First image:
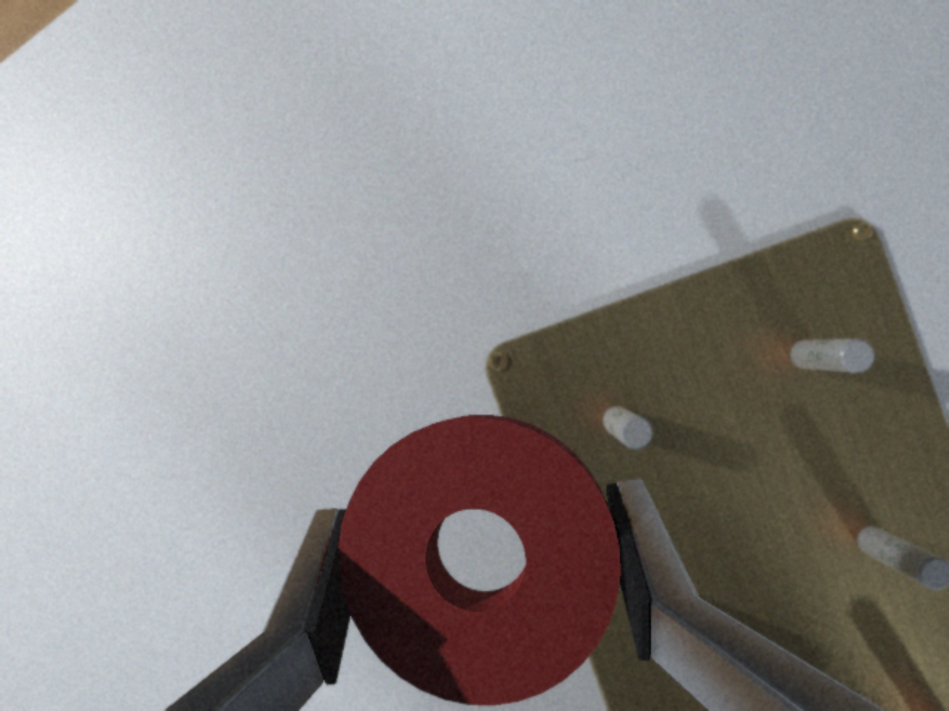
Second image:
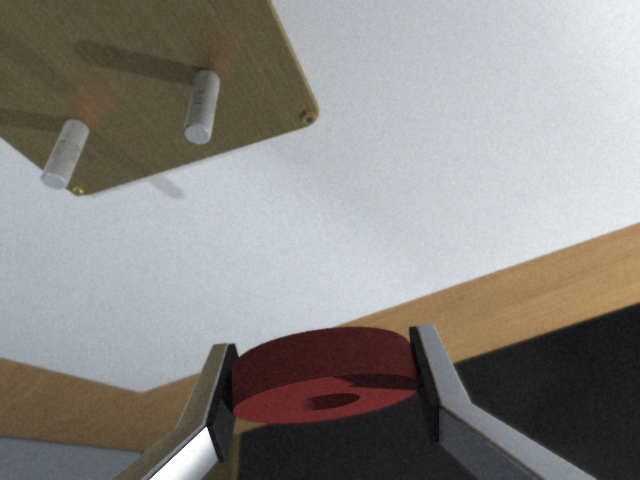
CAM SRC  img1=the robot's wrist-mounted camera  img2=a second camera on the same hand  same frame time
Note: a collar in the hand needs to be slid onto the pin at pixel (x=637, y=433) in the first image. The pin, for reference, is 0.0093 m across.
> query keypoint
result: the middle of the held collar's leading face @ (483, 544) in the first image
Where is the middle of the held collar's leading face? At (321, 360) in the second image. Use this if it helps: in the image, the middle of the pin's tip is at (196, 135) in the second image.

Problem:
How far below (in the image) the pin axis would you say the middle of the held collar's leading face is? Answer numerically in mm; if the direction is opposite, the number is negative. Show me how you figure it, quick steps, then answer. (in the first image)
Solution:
Leading end at (483, 544), pin at (637, 433)
Gap along the axis ≈ 83.8 mm
Pushed straight on, it lands at (491, 454)
Its miss has a component of 21.9 px down in the image
Scale that way ≈ 3.55 px/mm
Offset = 21.9 / 3.55 = 6.2 mm
So: 6.2

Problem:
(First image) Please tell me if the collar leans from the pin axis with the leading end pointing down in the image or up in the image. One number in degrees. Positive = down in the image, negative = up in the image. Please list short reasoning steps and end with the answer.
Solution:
Leading end at (483, 544)
10 mm back along its center line: (474, 561)
If it were straight, that would be at (481, 566)
The difference has a component of 3.9 px up in the image
At about 7.18 px/mm, that's 3.9 / 7.18 = 0.5 mm
Its tail end leans asin(0.5 / 10) = 3° that way, so its leading end points down in the image
So: 3

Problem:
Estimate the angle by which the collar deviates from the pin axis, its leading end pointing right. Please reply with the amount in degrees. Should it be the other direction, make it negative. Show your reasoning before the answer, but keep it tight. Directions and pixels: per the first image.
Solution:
Leading end at (483, 544)
10 mm back along its center line: (474, 561)
If it were straight, that would be at (481, 566)
The difference has a component of 7.4 px left
At about 7.21 px/mm, that's 7.4 / 7.21 = 1.0 mm
Its tail end leans asin(1.0 / 10) = 6° that way, so its leading end points right
So: 6

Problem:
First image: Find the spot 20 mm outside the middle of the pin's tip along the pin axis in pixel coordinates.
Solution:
(653, 444)

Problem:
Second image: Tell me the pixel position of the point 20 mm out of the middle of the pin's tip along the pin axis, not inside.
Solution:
(188, 177)

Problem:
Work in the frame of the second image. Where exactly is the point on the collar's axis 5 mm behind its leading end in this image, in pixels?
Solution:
(324, 382)

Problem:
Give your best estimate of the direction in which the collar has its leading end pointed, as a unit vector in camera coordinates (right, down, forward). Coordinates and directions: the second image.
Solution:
[-0.13, -0.84, 0.53]

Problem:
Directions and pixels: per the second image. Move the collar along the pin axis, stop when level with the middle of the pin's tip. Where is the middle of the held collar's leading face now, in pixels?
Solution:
(313, 117)
